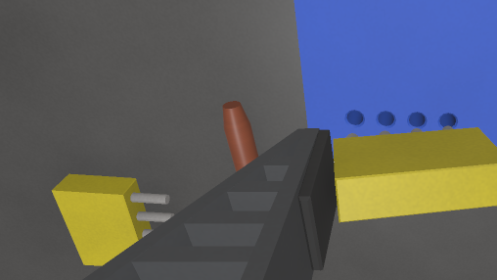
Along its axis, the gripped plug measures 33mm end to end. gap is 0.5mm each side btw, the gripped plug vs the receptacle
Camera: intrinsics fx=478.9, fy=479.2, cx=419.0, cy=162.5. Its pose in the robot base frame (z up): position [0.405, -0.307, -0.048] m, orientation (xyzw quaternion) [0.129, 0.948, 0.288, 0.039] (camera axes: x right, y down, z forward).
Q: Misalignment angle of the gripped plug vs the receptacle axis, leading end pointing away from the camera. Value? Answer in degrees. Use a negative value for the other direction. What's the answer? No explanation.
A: 12.1
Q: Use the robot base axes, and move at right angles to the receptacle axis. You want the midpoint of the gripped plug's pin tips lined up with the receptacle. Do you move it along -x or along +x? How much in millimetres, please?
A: -x, 0.4 mm
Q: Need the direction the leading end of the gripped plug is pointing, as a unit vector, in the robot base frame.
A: [0.22, 0.14, -0.96]
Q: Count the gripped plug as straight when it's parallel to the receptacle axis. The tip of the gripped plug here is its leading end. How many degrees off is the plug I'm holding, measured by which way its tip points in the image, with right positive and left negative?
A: -9.4°
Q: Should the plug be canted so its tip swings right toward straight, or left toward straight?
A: Right
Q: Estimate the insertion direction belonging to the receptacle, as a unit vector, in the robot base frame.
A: [0.00, 0.00, -1.00]
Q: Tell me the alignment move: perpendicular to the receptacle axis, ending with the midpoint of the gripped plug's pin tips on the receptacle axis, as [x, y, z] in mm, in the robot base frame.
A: [-0.4, -1.2, 0.0]
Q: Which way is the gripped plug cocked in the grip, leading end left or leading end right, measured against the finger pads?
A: Left
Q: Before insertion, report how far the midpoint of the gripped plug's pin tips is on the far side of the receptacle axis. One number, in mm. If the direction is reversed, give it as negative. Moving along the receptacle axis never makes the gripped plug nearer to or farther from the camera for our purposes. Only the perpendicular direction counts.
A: 1.3
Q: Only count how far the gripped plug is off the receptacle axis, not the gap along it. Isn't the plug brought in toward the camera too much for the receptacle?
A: No
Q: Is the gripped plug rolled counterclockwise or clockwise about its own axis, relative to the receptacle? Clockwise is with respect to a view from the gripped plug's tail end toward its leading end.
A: Counterclockwise
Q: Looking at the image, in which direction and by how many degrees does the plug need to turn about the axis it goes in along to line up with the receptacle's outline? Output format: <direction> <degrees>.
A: clockwise 2.2
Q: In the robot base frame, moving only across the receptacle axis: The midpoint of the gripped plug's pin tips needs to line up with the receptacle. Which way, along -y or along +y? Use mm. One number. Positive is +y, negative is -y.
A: -1.2
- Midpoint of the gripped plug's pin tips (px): (400, 135)
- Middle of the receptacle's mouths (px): (401, 120)
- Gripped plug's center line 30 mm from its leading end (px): (422, 185)
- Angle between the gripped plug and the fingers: 16.9°
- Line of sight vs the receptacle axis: 28.8°
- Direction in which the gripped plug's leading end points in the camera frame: [-0.18, -0.38, 0.91]
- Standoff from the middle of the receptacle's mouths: 5.5 mm
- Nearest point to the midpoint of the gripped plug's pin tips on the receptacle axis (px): (400, 130)
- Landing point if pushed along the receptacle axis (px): (401, 124)
